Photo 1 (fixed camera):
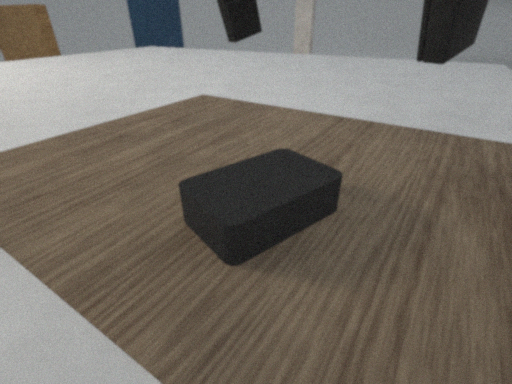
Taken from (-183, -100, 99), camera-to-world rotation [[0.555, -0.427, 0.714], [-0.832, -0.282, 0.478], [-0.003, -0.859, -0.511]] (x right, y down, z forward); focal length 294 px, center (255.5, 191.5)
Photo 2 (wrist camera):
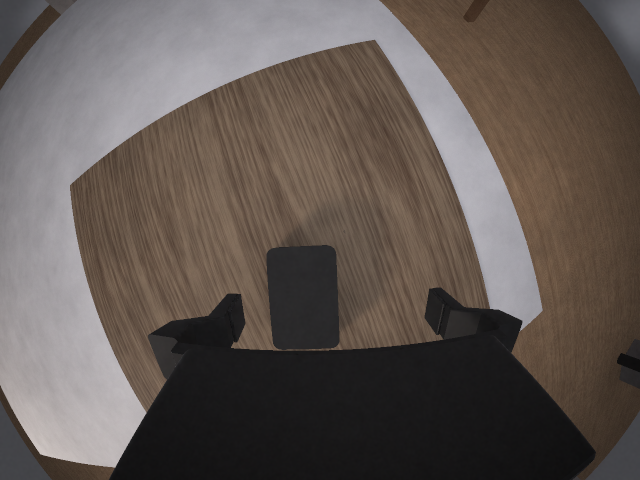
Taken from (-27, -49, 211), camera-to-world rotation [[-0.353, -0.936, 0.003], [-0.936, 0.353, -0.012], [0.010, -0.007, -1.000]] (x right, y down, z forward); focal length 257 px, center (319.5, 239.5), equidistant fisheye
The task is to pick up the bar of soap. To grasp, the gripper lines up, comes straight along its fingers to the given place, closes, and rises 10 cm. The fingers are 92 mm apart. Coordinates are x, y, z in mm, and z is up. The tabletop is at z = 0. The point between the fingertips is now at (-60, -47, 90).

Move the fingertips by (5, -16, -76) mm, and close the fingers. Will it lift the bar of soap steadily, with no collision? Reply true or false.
false
